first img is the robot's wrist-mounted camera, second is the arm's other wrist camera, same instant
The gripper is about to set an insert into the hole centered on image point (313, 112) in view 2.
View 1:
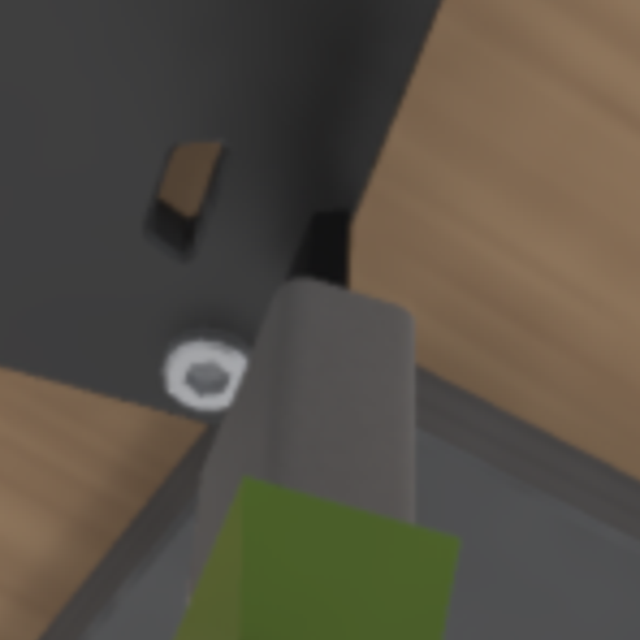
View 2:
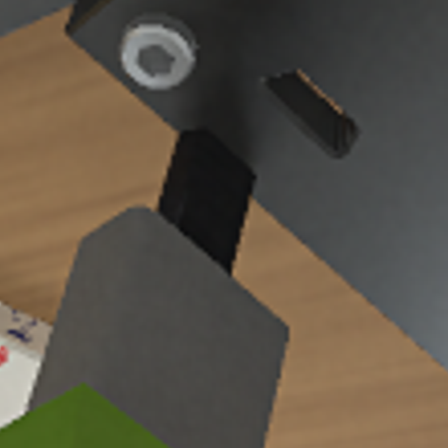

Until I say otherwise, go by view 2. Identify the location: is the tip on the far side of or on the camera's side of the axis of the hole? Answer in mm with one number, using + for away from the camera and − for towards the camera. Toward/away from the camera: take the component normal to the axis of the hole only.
+7

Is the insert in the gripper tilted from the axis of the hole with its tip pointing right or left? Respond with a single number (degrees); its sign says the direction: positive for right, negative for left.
0

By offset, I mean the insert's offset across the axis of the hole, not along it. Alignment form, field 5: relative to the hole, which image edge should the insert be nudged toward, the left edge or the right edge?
Right edge

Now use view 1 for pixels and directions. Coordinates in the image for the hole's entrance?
[184, 198]

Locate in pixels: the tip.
[315, 253]

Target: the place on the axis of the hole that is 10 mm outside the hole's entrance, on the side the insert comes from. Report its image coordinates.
[170, 295]

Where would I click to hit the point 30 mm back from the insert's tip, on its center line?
[293, 592]

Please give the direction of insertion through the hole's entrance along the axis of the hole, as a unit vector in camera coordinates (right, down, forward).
[0.09, -0.56, 0.82]

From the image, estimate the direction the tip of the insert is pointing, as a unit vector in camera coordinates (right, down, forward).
[0.09, -0.56, 0.82]

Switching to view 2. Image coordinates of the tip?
[221, 156]

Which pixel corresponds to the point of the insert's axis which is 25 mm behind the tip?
[157, 393]

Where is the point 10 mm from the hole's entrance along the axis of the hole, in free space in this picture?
[291, 204]

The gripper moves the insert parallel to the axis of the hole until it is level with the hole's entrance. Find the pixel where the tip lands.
[222, 155]

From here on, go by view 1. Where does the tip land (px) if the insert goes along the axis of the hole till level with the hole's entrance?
[315, 252]

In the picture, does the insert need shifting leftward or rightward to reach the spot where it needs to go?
It needs shifting leftward.

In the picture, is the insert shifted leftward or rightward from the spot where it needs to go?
It's shifted rightward.
